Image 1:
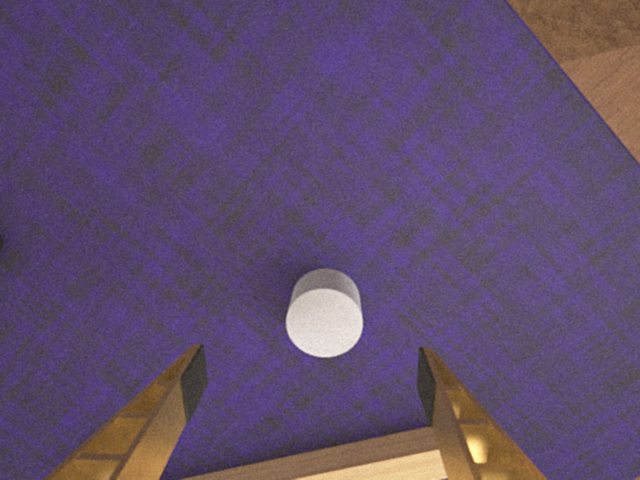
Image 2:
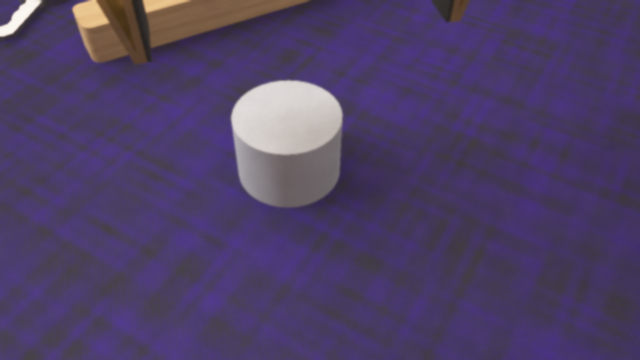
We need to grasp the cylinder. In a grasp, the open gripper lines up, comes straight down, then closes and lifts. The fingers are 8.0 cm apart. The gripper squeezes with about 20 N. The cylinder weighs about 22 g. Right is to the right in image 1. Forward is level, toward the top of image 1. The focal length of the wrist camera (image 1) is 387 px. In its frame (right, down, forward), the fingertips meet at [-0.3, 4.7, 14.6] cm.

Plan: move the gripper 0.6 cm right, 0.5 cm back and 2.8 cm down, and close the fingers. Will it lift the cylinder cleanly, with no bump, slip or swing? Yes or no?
No

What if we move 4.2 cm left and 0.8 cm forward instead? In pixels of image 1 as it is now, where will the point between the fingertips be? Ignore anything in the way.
[198, 344]

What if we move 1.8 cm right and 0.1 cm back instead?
[359, 369]

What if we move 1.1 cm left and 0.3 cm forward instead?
[281, 357]

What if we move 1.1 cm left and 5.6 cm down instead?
[297, 299]

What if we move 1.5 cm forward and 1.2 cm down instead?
[312, 315]

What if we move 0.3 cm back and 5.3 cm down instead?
[317, 307]

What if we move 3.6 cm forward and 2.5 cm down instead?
[314, 253]

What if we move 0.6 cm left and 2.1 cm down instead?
[298, 336]
